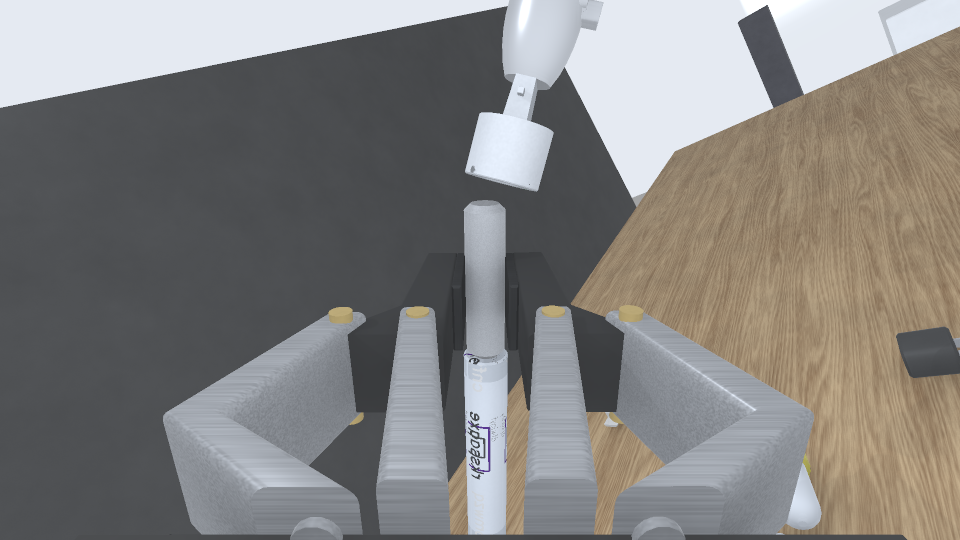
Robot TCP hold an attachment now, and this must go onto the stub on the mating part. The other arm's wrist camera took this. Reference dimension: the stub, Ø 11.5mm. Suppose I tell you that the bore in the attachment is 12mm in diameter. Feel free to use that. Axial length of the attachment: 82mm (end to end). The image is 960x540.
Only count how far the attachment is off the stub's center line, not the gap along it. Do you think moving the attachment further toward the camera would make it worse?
No

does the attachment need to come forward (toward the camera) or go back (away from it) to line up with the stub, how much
forward, 3.9 mm

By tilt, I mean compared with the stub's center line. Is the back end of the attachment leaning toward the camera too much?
No

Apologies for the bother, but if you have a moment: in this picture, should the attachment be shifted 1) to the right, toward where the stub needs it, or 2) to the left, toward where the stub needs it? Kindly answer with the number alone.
2

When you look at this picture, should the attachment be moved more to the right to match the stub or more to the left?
left

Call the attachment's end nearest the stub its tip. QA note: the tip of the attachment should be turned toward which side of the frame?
Right

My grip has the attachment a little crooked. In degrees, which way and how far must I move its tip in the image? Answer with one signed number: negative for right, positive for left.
-15°

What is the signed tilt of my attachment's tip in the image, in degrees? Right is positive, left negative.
-15°
